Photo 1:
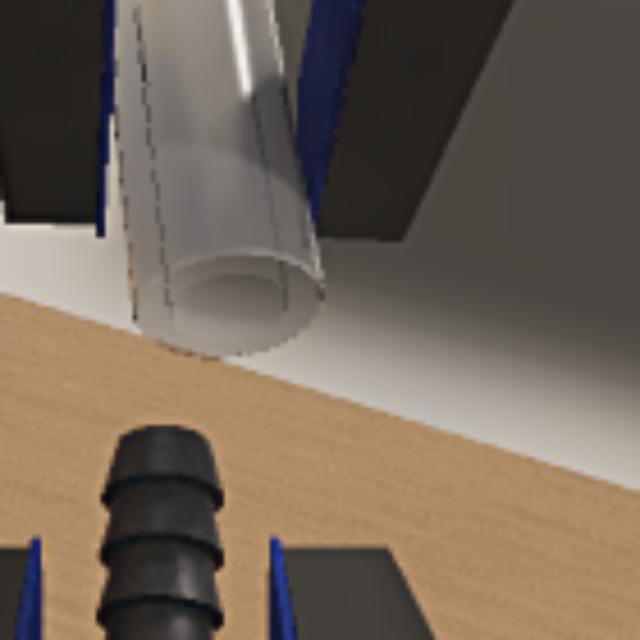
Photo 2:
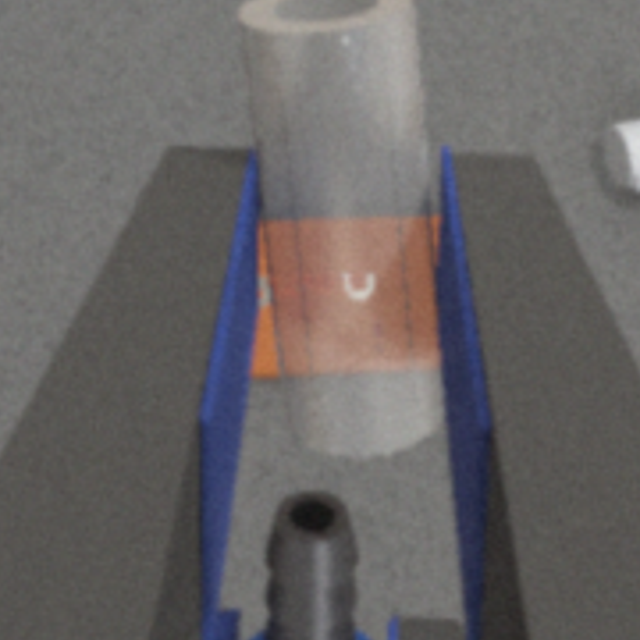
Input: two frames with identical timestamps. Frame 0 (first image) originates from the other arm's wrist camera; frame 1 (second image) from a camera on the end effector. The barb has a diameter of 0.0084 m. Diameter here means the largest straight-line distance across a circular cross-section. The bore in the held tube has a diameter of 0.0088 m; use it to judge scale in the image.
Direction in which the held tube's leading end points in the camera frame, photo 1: [0.09, 0.77, -0.63]
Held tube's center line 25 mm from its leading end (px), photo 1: (193,54)
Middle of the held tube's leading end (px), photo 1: (229,308)
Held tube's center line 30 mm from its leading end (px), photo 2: (332,74)
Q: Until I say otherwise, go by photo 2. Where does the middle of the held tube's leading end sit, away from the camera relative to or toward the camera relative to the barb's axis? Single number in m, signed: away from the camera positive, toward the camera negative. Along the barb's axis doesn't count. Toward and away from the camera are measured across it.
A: -0.0004
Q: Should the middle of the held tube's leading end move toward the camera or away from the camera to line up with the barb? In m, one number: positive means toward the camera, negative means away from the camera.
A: -0.0004
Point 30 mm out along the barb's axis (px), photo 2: (317,202)
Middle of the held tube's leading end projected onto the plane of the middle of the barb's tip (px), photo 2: (363,520)
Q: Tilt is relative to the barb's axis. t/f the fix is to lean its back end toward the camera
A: true
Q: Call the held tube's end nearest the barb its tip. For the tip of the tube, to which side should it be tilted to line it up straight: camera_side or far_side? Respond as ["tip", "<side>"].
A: ["tip", "far_side"]
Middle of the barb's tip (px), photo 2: (312,515)
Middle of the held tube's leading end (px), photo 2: (366,407)
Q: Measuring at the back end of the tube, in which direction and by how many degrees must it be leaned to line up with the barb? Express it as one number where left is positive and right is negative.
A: -7°
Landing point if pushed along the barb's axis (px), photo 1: (229,447)
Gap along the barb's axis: 0.0112 m
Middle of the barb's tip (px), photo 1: (164,446)
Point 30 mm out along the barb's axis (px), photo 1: (172,105)
